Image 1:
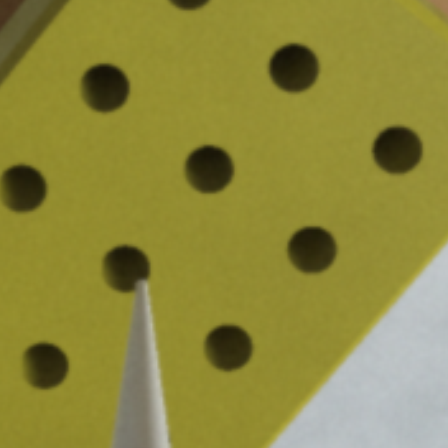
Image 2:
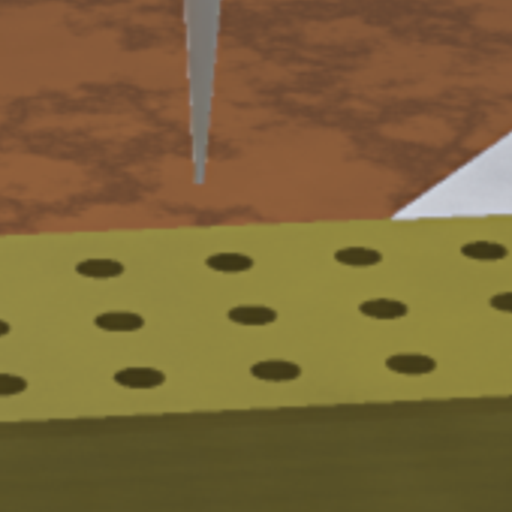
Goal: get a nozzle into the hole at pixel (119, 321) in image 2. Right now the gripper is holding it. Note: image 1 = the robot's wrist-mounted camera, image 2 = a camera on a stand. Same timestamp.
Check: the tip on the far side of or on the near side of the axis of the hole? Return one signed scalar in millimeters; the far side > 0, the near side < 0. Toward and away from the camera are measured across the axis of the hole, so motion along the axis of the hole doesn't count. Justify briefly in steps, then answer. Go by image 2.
Image 2: tip at (199, 182), hole at (119, 321)
Image 1: tip at (141, 284), hole at (209, 169)
Let g be the gap along the axis, d the offset away from image 2's camera, and s the offset to the right in image 2
s ≈ 11.2 mm
In image 2 it looks 20.0 mm out along the axis: 0.91 g + 0.41 d = 20.0
In image 1 it looks 12.7 mm out along the axis: 0.38 g + 0.77 d + 0.51 s = 12.7
Solving: g = 23.0 mm, d = -2.3 mm
Final answer: -2.3
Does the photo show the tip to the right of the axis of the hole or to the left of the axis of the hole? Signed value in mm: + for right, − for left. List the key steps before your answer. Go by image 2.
Tip at (199, 182), hole at (119, 321)
Gap along the axis ≈ 23.0 mm
Pushed straight in, it lands at (196, 329)
Its miss has a component of 76.8 px right
Scale that way ≈ 6.87 px/mm
Offset = 76.8 / 6.87 = 11.2 mm
Final answer: 11.2
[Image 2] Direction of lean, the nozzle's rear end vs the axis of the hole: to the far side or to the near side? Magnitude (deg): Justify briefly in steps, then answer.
If it were straight, the nozzle would be seen about 68° from end-on
It's seen about 68° from end-on
Its rear end leans 68 - 68 = 0°
Final answer: 0°
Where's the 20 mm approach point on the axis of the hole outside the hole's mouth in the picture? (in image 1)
(217, 230)
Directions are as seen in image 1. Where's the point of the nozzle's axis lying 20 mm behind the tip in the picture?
(140, 376)
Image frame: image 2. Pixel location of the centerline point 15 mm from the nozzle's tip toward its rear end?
(200, 84)
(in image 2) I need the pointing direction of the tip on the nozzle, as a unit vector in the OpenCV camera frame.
[-0.04, 0.89, 0.44]
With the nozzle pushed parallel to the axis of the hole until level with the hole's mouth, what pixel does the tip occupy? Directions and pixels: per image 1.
(142, 206)
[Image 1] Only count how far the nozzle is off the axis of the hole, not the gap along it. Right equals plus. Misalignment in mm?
-10.2 mm
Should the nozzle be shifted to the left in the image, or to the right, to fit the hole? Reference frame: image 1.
It should be shifted to the right.
